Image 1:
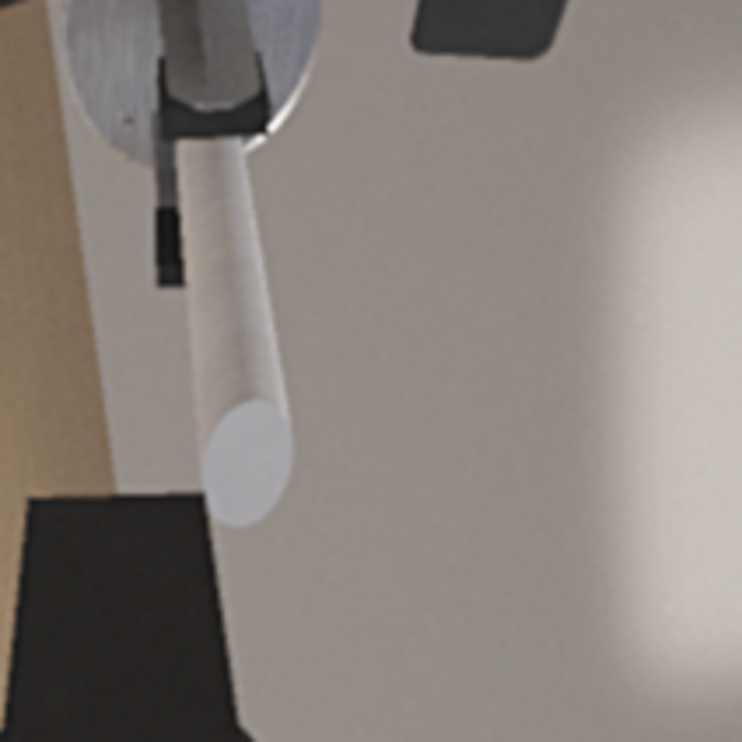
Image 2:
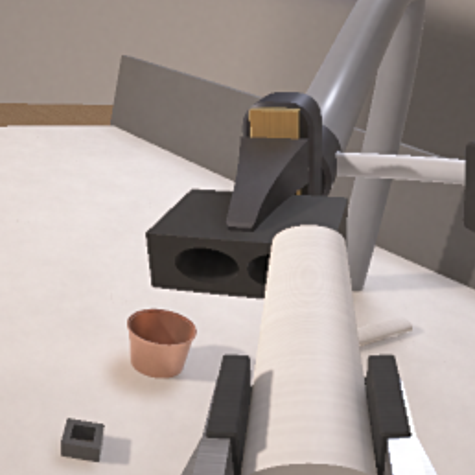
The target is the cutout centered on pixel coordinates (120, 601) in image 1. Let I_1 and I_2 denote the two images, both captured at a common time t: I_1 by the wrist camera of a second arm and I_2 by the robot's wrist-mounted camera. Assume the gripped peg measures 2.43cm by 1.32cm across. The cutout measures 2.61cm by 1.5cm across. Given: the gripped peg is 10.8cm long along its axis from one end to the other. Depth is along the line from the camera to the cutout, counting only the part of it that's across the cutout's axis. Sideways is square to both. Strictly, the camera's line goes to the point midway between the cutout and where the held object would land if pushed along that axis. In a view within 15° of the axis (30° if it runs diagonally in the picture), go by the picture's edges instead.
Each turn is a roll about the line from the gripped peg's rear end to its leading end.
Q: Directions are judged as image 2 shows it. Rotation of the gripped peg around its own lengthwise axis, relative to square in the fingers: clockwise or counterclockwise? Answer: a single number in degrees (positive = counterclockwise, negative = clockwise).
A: 0

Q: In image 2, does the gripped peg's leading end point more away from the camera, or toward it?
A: away

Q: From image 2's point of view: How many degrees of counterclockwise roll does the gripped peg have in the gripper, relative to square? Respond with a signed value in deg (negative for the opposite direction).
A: 0
